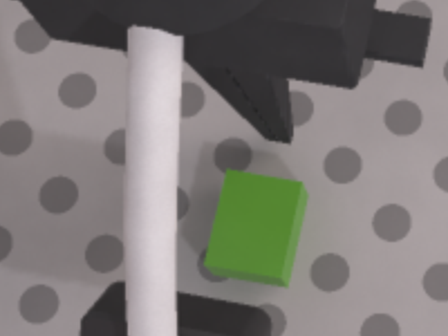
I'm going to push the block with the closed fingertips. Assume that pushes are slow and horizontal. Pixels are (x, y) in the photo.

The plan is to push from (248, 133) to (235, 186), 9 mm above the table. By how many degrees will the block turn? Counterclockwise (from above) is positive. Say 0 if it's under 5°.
6
